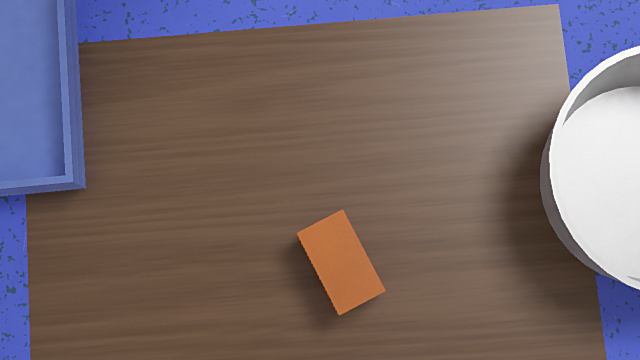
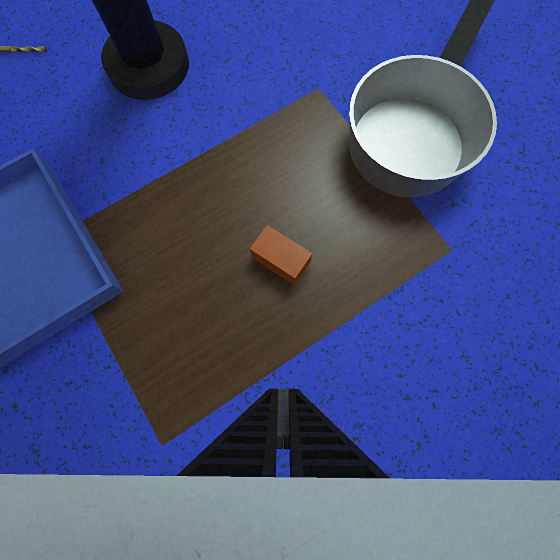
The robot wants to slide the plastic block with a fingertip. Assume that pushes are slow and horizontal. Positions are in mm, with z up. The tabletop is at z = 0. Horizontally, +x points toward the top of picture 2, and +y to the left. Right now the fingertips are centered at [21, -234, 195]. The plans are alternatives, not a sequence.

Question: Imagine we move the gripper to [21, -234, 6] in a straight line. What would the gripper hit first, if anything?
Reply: Nothing

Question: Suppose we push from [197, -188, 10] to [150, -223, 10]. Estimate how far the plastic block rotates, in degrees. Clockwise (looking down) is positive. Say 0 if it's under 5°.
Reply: 0

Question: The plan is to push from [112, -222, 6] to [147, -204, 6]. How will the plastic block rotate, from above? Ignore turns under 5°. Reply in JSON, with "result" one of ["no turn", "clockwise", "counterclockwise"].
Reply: {"result": "clockwise"}

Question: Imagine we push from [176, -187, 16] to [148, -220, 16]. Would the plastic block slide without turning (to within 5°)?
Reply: Yes.

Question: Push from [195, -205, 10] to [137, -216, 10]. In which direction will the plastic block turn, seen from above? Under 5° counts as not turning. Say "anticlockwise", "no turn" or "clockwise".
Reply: anticlockwise

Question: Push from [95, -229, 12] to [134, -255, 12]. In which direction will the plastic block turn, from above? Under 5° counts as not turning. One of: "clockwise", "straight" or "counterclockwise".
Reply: counterclockwise

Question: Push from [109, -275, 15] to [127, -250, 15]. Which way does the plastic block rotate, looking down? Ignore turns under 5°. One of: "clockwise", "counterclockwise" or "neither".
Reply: neither

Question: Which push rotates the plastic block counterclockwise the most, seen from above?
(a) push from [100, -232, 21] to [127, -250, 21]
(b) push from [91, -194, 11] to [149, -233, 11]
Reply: (a)
